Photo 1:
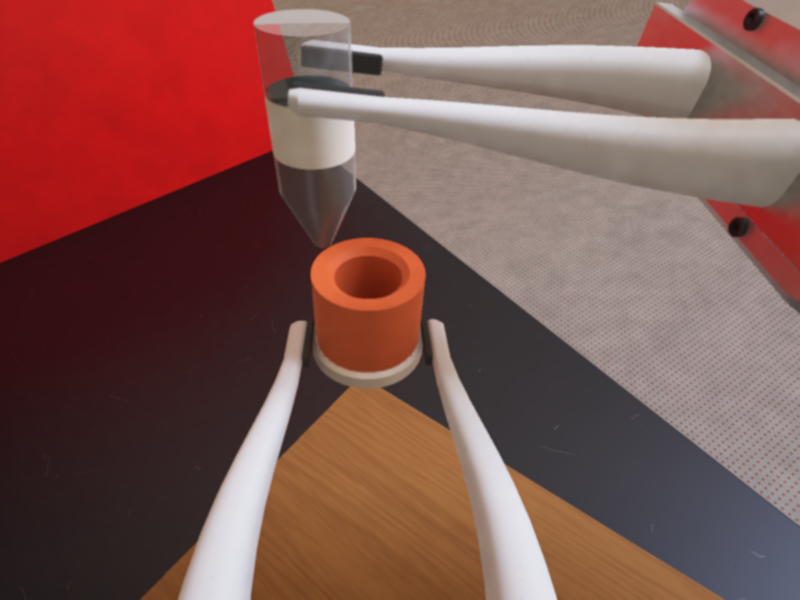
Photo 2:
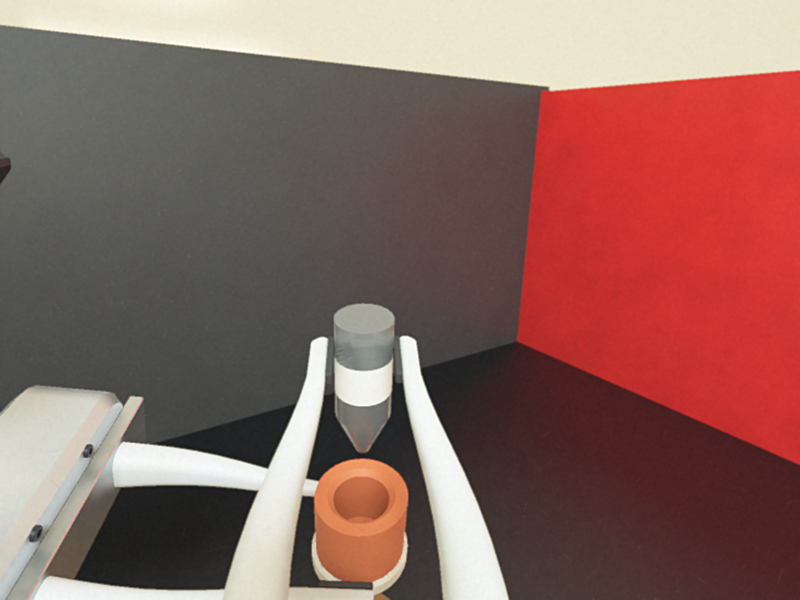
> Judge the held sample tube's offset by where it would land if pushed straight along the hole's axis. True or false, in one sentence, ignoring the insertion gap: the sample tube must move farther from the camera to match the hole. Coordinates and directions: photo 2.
False, it must not move farther from the camera.
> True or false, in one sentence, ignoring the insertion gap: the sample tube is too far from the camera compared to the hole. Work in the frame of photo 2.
True, it is too far from the camera.
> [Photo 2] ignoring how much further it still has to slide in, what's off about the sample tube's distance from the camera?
it's too far
